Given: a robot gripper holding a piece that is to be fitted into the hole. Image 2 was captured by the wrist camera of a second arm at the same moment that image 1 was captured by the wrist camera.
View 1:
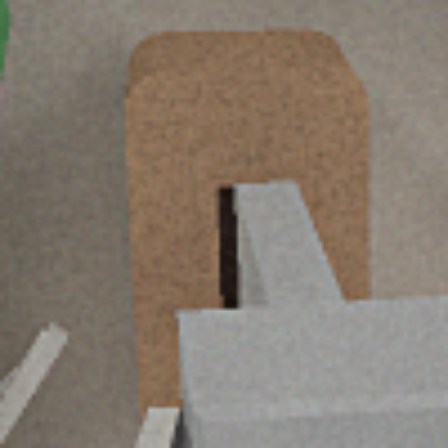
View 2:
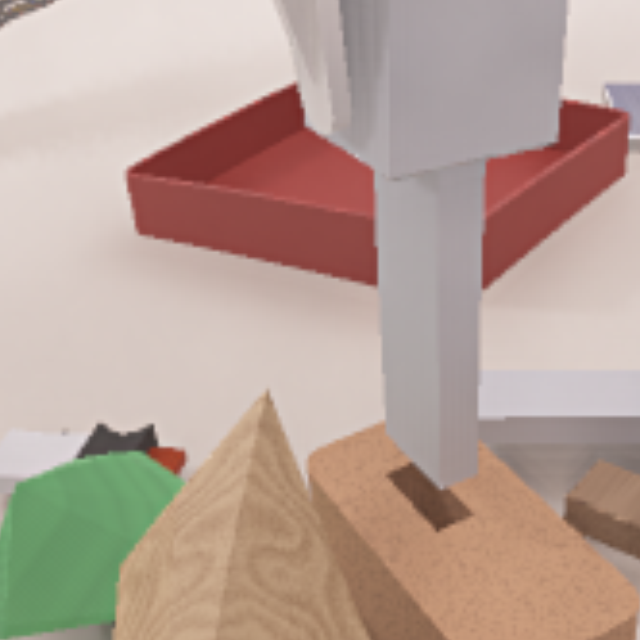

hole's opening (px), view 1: (249, 257)
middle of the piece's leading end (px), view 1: (268, 255)
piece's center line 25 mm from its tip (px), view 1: (286, 316)
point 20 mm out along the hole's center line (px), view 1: (257, 300)
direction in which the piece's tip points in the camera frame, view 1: [-0.13, -0.41, 0.90]
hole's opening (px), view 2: (428, 493)
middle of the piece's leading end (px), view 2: (430, 453)
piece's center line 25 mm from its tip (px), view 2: (428, 336)
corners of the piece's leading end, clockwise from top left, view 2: (386, 434), (421, 420), (477, 474), (440, 490)
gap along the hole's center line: 7.1 mm
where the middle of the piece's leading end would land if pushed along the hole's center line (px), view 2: (432, 483)
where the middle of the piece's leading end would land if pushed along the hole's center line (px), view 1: (264, 241)

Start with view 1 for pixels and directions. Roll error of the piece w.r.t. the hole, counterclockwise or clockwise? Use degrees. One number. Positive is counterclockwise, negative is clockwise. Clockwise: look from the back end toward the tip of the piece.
1.0

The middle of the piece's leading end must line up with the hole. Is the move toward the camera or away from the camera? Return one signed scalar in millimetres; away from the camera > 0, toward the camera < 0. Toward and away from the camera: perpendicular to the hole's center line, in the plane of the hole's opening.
1.6

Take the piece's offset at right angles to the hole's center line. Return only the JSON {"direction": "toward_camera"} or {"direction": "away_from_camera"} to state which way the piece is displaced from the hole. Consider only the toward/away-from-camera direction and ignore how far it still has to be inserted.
{"direction": "toward_camera"}

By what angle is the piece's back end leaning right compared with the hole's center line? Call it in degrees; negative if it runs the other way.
1.4

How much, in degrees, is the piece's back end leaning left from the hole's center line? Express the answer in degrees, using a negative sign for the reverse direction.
-1.4

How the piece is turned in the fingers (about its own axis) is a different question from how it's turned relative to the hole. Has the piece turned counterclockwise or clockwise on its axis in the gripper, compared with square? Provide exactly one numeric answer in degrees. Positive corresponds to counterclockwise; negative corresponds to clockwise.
-0.1
